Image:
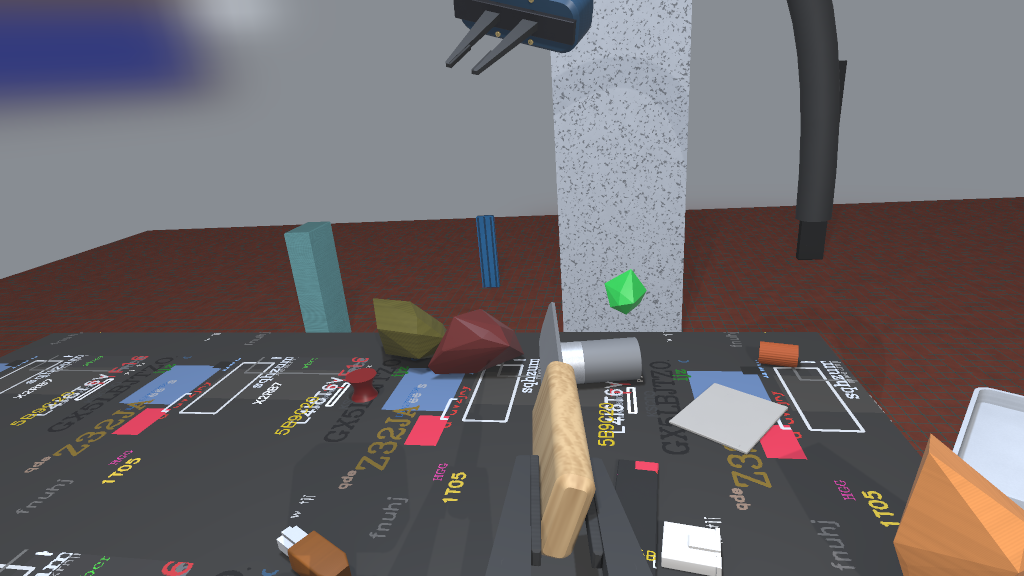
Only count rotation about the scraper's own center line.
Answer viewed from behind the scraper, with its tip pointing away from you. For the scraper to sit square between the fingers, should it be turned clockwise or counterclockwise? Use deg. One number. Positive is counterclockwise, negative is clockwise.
14
